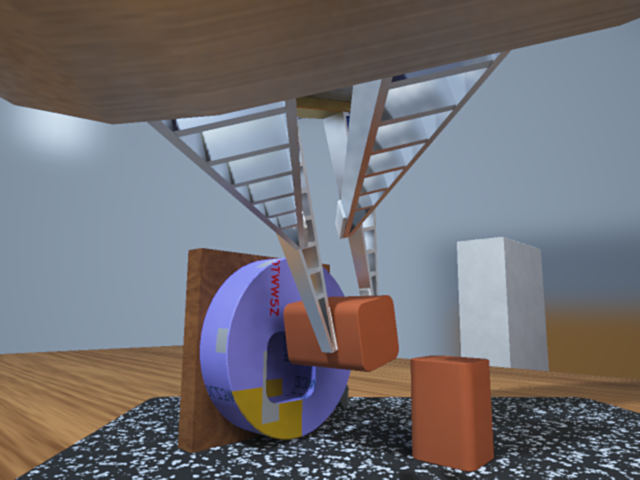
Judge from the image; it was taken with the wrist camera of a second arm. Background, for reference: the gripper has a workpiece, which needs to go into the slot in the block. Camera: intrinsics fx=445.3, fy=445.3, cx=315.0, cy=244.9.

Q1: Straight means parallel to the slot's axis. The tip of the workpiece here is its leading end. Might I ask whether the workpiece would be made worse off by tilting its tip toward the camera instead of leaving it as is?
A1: Yes
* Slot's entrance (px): (292, 365)
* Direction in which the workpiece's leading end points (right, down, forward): [-0.75, 0.10, 0.65]
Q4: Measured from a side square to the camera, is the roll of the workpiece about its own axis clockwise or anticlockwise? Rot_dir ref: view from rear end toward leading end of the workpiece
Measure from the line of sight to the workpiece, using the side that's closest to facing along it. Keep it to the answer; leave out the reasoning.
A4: Anticlockwise
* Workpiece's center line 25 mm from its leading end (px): (339, 330)
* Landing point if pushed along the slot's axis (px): (292, 328)
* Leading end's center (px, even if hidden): (305, 329)
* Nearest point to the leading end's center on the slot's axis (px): (306, 367)
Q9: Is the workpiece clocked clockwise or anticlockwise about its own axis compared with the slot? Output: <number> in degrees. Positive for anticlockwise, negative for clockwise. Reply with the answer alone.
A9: +10.9
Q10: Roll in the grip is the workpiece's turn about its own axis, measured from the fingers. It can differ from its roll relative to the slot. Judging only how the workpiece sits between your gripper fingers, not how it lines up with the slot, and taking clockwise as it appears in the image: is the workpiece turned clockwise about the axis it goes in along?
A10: Yes
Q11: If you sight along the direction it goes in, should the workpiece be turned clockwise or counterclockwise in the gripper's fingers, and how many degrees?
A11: Counterclockwise, 6.3 degrees
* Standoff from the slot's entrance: 11.4 mm
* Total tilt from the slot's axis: 1.9°
